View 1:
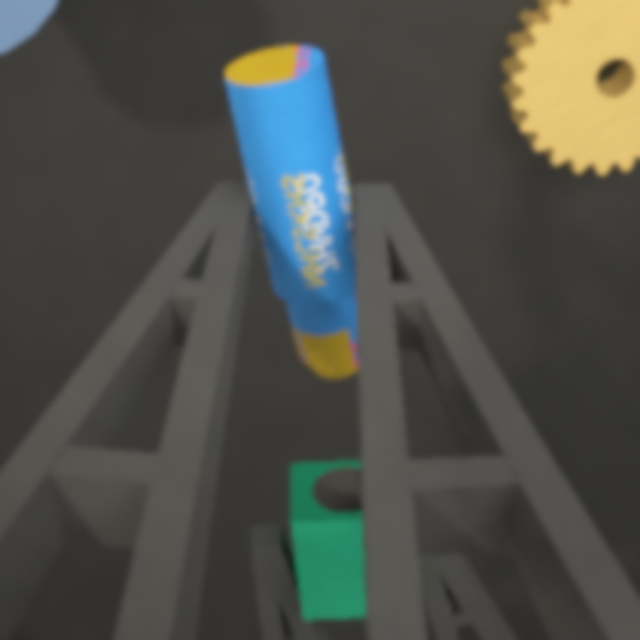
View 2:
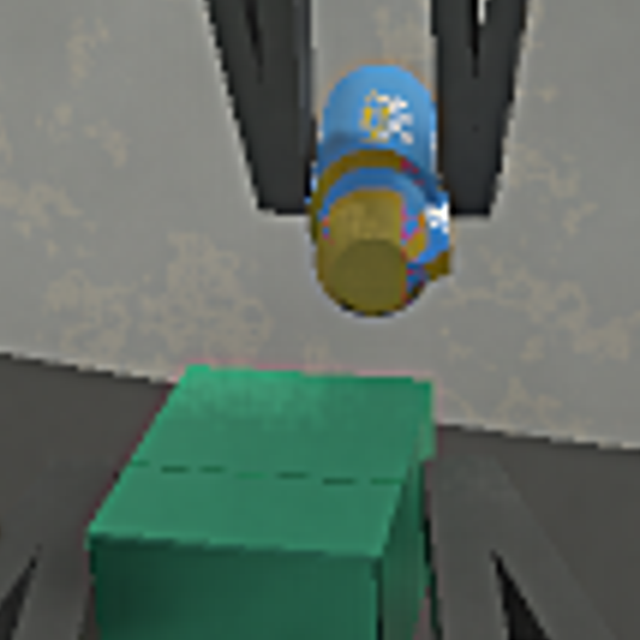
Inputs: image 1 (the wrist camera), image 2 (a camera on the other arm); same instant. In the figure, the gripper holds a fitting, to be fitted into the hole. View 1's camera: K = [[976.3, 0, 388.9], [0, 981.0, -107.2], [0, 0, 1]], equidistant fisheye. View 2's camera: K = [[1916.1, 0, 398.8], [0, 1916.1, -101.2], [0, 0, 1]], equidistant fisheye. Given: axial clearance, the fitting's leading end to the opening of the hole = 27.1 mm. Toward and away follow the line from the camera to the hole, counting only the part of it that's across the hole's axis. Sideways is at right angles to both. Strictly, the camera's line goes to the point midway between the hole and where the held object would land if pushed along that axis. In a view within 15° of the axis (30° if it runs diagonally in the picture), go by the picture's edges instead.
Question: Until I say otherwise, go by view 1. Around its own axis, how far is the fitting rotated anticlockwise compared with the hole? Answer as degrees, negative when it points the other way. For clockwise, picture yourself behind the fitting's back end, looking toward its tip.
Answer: -2
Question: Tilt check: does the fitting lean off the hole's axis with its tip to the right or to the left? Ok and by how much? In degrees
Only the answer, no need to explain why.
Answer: Right, 8°
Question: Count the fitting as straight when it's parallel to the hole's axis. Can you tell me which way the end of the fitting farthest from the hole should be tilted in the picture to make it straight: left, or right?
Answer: Right
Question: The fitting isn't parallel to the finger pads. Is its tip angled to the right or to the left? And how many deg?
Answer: Right, 10°
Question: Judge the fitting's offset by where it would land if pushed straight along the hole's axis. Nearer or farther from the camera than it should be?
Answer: nearer
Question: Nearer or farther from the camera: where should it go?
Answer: farther
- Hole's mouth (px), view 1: [346, 489]
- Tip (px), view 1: [338, 363]
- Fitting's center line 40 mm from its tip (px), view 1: [278, 88]
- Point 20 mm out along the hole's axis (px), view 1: [340, 389]
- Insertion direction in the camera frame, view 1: [0.02, 0.99, 0.16]
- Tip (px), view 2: [372, 275]
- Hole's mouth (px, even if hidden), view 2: [312, 462]
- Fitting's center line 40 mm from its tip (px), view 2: [379, 134]
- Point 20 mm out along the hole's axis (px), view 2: [359, 348]
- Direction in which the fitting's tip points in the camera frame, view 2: [0.00, 0.16, -0.99]
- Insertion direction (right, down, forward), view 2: [-0.14, 0.17, -0.98]
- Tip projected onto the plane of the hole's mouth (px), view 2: [310, 419]
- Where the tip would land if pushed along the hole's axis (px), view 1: [347, 504]
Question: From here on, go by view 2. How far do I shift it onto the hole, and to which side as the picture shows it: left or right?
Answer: 1.2 mm to the right
